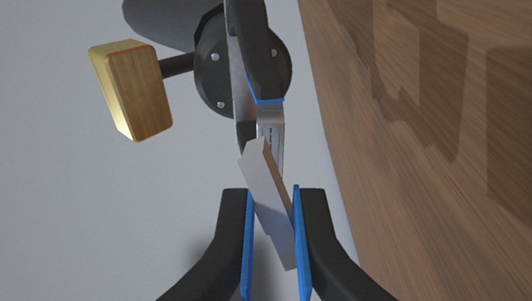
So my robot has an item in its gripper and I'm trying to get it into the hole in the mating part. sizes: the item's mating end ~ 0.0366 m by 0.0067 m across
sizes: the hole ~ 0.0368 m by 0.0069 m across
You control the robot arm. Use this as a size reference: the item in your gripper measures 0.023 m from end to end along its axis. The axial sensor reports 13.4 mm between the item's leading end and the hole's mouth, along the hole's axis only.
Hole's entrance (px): (270, 165)
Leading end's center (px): (274, 183)
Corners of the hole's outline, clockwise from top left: (261, 128), (280, 128), (277, 196), (262, 196)
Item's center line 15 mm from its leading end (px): (274, 203)
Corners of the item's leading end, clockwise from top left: (246, 141), (264, 135), (299, 221), (282, 227)
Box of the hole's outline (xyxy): [261, 128, 280, 196]
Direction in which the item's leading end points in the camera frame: [0.03, -0.30, 0.96]
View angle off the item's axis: 24 degrees
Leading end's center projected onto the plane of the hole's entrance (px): (273, 160)
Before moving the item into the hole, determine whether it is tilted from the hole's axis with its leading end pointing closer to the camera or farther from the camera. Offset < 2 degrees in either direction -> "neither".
Farther
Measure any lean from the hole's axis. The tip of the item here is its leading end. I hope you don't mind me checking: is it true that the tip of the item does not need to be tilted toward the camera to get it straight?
No
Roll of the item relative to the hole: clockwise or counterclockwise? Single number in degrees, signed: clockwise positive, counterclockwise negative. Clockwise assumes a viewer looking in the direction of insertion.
-21
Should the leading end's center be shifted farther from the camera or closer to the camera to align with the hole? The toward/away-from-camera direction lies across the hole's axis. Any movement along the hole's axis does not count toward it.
Farther
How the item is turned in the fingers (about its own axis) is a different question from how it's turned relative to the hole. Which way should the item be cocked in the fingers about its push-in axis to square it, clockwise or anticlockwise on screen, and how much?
clockwise, 21°
